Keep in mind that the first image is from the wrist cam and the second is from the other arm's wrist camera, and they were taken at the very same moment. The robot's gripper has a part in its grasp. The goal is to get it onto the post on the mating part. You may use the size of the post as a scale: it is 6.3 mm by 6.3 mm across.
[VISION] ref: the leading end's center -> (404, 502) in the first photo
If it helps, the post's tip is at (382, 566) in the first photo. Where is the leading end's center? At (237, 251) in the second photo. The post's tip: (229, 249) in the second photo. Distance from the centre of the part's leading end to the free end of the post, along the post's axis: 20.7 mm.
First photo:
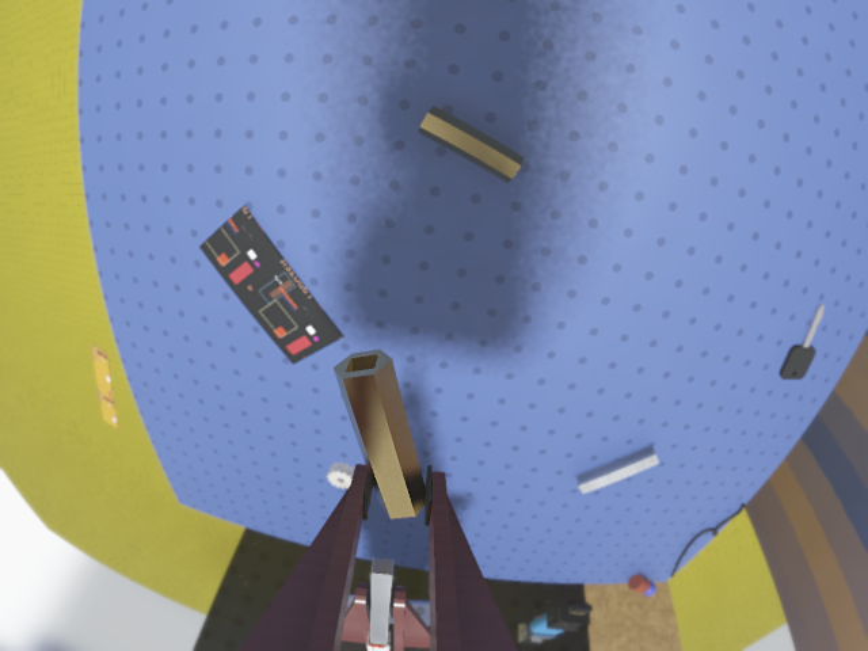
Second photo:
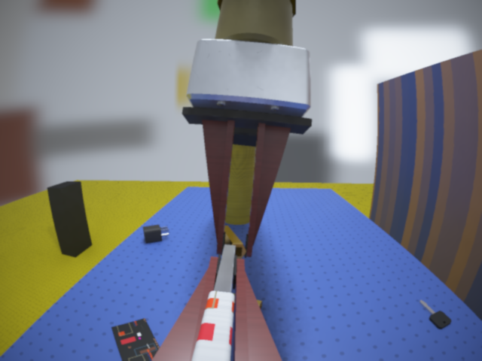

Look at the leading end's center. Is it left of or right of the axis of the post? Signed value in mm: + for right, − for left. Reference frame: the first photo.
+4.7
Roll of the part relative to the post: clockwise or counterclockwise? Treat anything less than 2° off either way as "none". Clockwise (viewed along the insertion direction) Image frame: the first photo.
none
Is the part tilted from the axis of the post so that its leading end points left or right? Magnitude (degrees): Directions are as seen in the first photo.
16° right
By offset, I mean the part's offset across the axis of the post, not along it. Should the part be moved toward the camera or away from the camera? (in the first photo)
toward the camera
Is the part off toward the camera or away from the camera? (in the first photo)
away from the camera
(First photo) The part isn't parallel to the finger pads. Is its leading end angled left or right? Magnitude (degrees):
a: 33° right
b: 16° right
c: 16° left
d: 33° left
b
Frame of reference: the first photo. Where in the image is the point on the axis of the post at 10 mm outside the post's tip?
(383, 547)
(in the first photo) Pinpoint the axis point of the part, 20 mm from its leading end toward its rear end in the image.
(387, 449)
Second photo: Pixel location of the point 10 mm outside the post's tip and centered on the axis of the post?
(230, 244)
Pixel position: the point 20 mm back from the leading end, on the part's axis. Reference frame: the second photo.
(230, 242)
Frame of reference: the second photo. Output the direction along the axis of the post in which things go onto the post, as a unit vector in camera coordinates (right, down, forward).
[-0.02, 0.06, -1.00]
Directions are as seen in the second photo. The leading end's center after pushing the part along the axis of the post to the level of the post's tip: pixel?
(236, 264)
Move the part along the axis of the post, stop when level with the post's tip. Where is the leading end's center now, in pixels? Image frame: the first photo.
(399, 545)
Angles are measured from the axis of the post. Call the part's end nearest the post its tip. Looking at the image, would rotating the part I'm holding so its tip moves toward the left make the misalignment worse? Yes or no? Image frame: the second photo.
No
